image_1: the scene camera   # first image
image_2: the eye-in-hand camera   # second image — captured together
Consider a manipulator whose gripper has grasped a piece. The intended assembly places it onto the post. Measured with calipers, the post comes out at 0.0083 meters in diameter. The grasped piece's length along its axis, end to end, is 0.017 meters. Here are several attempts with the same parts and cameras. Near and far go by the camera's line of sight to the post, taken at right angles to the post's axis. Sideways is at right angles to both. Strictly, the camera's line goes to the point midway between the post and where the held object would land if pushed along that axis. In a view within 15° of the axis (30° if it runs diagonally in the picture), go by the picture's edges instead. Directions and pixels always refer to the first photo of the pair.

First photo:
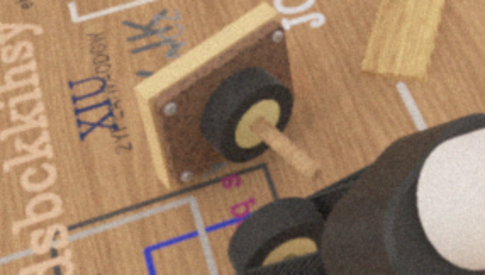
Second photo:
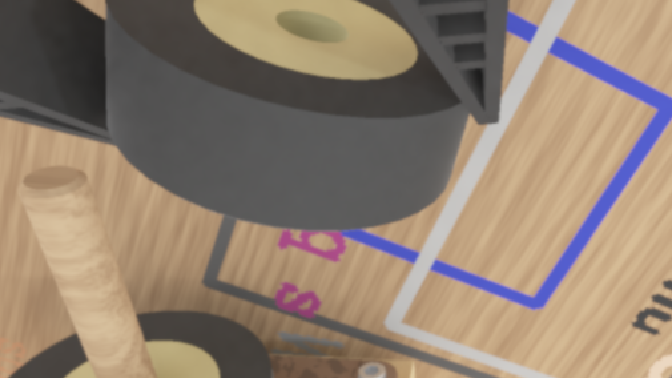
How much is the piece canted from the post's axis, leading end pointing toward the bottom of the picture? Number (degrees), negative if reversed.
-13

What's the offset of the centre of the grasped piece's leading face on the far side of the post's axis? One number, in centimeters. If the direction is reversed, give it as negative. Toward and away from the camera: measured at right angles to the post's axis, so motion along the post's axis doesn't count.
-0.92

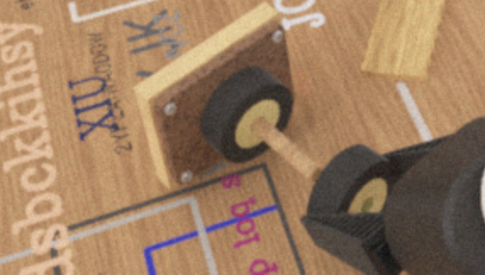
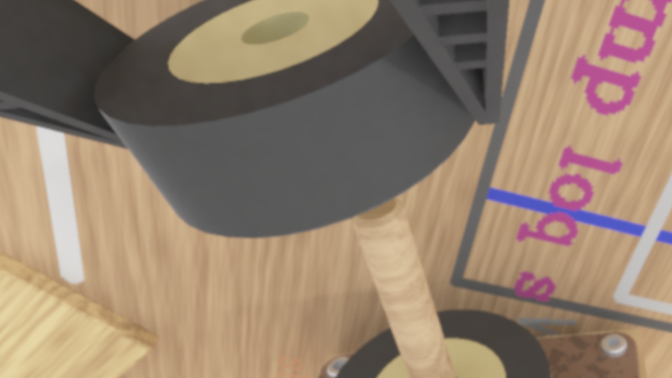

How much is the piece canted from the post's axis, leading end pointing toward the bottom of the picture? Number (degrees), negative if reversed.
6

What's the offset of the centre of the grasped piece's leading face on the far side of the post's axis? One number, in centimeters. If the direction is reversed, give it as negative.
0.07

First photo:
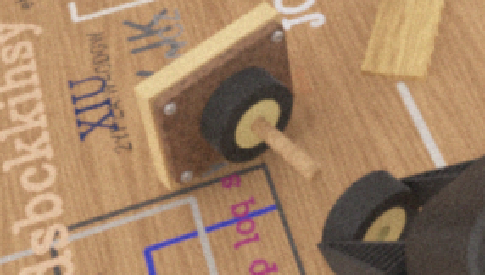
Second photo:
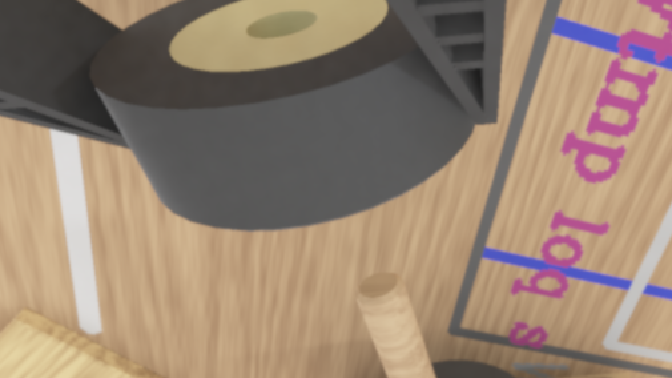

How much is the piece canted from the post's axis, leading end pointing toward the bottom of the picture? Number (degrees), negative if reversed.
0

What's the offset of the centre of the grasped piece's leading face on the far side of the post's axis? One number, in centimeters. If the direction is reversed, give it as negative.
0.00
